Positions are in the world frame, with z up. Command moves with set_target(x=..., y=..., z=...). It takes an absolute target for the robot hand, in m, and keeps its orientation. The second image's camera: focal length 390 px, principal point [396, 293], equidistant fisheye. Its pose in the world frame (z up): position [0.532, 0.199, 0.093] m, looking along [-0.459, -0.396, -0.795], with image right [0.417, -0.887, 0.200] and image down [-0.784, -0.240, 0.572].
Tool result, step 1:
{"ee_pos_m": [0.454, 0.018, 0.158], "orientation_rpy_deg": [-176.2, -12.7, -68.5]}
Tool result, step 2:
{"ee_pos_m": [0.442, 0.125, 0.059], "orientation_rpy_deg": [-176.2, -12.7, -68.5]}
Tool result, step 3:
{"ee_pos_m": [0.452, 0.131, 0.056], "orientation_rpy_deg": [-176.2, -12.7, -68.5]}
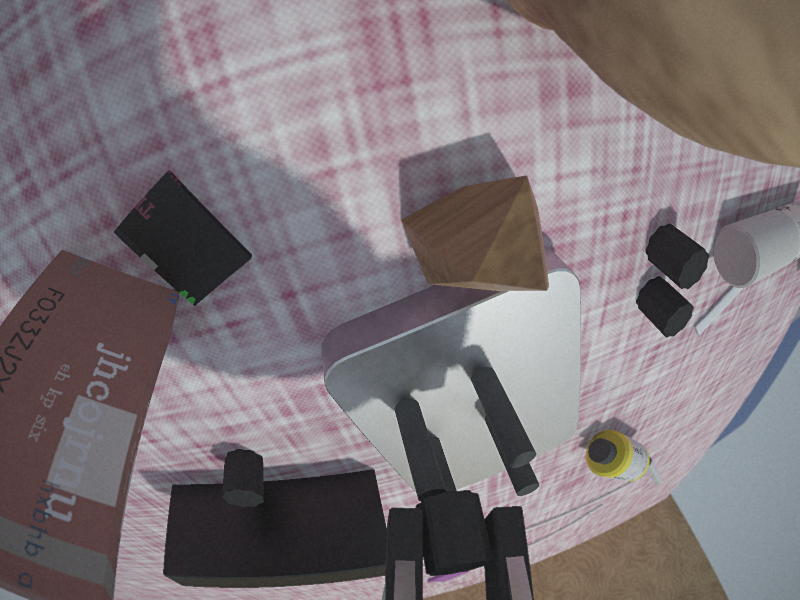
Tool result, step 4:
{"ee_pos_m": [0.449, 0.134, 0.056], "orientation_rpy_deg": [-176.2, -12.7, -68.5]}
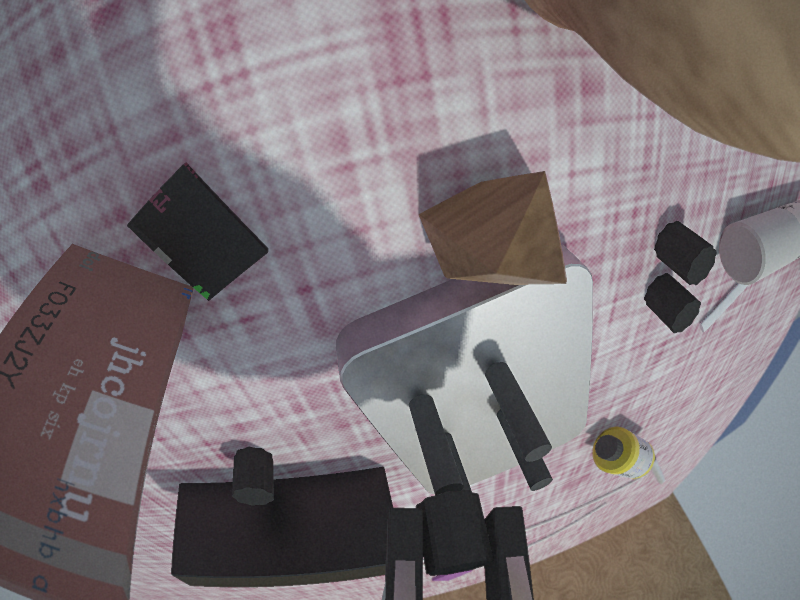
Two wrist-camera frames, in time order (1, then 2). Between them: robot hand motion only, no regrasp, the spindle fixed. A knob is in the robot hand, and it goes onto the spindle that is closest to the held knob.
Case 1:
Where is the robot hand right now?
[0.449, 0.134, 0.056]
